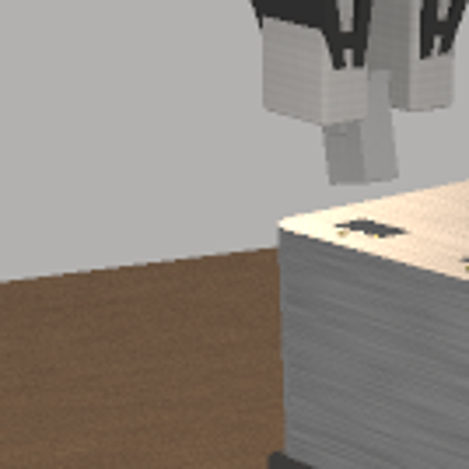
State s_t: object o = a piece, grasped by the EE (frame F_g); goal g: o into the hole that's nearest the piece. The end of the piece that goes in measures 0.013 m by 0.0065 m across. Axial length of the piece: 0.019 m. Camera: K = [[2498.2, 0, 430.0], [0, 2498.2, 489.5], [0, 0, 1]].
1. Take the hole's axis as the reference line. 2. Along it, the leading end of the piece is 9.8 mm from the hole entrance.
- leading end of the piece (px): (364, 181)
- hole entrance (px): (371, 228)
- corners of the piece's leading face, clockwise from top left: (329, 185), (361, 180), (399, 178), (366, 183)
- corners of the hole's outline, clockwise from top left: (331, 225), (362, 218), (412, 231), (380, 238)
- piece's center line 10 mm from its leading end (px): (356, 123)
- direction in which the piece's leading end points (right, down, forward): [0.12, 0.98, 0.17]
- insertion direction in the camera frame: [0.02, 0.94, 0.34]
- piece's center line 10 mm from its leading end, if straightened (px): (362, 124)
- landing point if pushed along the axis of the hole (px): (365, 237)
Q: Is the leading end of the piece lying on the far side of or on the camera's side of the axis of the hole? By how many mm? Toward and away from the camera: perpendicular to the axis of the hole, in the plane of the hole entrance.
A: Hard to tell from this view: somewhere between 13 mm to the camera's side and 1 mm to the camera's side. A closer look or another angle would help.
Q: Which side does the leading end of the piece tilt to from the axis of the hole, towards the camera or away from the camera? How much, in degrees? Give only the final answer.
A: towards, 10°
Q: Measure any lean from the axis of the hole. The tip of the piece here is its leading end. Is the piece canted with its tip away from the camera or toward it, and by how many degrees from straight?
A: Tip toward the camera, 10°
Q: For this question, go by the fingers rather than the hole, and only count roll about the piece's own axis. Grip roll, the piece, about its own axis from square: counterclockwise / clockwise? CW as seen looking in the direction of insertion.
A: clockwise
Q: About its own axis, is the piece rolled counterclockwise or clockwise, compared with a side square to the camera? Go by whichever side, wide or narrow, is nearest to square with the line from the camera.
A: counterclockwise
